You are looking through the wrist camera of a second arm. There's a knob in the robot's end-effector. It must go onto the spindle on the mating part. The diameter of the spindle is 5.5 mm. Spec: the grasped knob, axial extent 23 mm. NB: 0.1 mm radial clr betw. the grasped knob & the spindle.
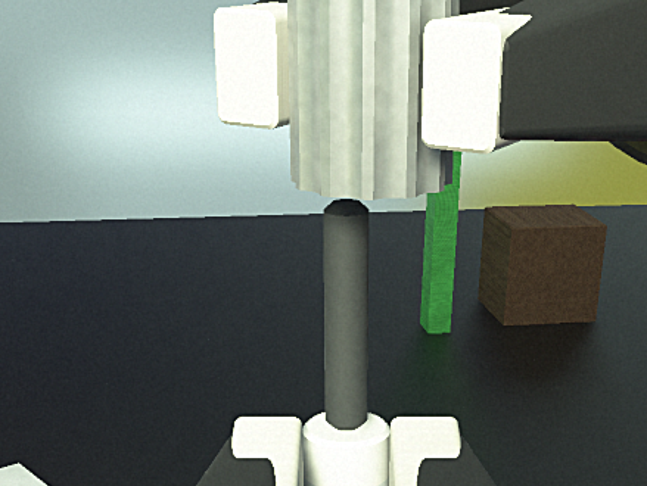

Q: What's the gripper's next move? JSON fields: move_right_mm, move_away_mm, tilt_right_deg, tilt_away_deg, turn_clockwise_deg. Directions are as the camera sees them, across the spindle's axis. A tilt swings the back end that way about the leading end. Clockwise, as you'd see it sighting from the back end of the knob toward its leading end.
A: {"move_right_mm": -2.9, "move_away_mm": 2.0, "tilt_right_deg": 0, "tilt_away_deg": 0, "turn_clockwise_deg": 0}
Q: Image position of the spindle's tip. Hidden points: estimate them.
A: (346, 202)
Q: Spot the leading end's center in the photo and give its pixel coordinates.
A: (371, 181)
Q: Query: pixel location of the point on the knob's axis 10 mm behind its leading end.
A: (372, 91)
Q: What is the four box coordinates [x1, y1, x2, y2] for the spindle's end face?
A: [331, 198, 360, 205]
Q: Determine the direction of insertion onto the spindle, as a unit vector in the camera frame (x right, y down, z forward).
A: [0.00, 0.91, 0.42]
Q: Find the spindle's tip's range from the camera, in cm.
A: 14.0 cm
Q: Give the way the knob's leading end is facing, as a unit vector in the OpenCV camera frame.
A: [0.00, 0.91, 0.42]
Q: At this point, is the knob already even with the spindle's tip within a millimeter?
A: no
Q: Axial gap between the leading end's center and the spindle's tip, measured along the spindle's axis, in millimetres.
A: 2.9 mm
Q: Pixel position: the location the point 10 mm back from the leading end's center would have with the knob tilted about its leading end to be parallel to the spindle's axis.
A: (372, 91)
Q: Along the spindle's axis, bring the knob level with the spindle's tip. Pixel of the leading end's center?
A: (371, 206)
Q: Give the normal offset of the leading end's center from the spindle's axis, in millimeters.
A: 3.5 mm
